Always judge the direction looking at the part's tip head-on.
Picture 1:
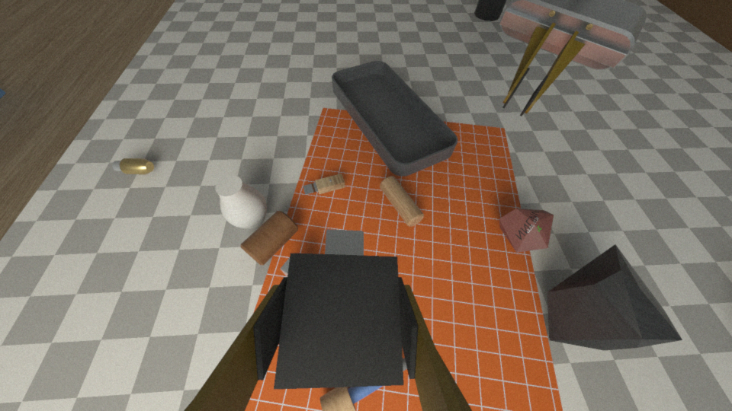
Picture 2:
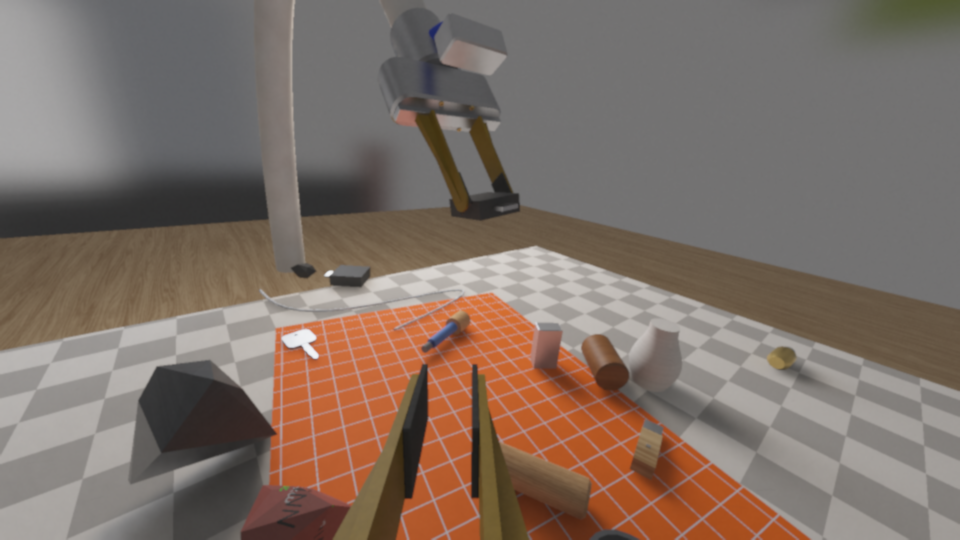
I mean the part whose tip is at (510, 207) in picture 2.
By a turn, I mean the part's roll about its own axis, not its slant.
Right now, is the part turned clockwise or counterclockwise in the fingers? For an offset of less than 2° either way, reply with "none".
counterclockwise
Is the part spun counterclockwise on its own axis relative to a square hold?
yes
